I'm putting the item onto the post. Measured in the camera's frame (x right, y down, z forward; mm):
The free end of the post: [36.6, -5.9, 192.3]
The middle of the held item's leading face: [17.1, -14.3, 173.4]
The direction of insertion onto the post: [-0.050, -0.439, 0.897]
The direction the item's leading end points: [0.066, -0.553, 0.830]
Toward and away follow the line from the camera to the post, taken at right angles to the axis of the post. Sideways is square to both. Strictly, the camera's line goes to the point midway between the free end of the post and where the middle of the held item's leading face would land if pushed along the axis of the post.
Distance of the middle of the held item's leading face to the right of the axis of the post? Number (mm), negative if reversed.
-11.1
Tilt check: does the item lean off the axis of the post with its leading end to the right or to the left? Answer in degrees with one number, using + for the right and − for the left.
9
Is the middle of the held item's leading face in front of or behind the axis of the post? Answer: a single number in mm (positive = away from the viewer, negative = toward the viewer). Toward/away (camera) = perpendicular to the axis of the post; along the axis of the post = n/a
-23.2
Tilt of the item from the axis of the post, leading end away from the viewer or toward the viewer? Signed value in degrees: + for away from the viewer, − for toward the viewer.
-4
